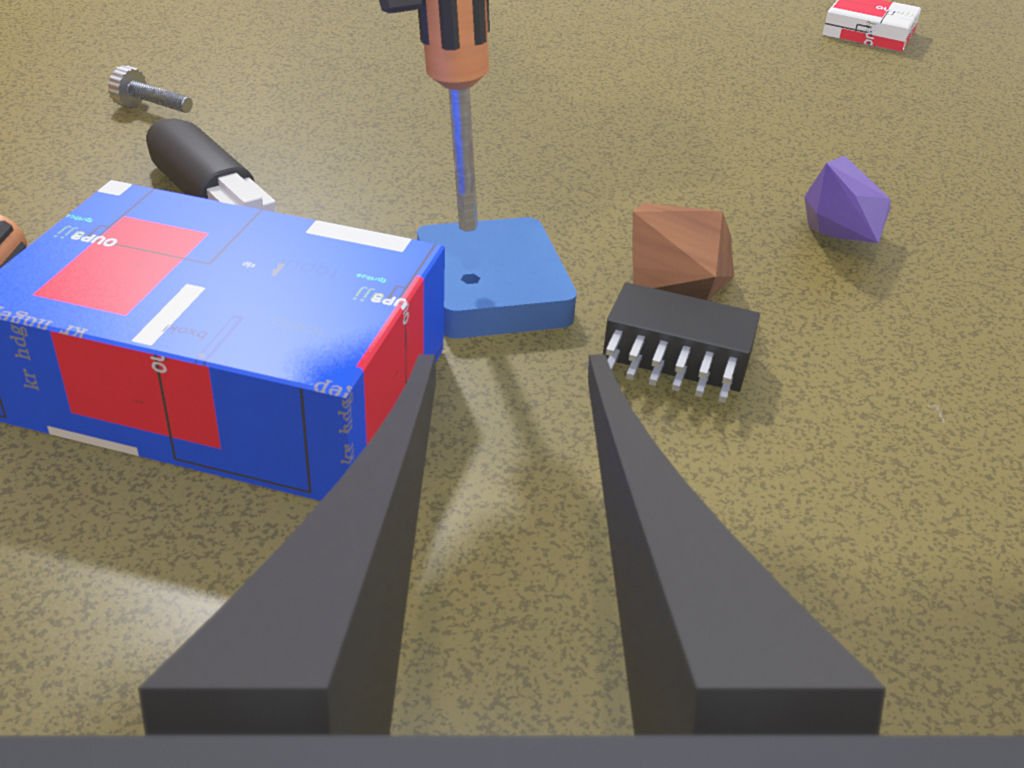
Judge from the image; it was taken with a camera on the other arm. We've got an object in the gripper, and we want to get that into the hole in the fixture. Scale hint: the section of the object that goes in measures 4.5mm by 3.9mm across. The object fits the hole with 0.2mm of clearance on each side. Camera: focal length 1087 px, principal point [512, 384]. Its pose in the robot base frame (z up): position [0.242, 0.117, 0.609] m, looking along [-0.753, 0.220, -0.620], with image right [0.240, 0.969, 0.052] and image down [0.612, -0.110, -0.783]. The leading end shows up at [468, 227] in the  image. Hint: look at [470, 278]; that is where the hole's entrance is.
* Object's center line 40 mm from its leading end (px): [457, 59]
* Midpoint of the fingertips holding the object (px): [453, 4]
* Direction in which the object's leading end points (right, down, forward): [0.03, 0.77, 0.64]
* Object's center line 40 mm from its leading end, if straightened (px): [473, 58]
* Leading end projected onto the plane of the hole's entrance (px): [467, 272]

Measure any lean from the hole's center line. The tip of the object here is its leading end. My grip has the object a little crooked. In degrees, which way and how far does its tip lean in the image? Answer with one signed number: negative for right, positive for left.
-5°

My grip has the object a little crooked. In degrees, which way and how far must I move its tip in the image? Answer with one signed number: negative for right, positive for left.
5°

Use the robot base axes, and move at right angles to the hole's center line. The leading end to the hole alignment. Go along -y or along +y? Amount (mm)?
0 mm

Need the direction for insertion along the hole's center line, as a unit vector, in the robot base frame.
[0.00, 0.00, -1.00]

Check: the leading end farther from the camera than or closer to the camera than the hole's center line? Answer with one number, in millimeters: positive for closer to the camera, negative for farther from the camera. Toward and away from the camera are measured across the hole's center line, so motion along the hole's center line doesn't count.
-3

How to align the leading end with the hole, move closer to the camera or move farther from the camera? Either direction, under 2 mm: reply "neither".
Closer

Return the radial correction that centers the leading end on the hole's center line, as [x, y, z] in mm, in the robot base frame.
[2.7, 0.2, 0.0]

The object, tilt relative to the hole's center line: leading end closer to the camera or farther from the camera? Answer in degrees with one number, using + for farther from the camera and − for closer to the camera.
1

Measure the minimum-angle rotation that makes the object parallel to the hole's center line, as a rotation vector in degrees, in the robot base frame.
[-5, 0, 0]
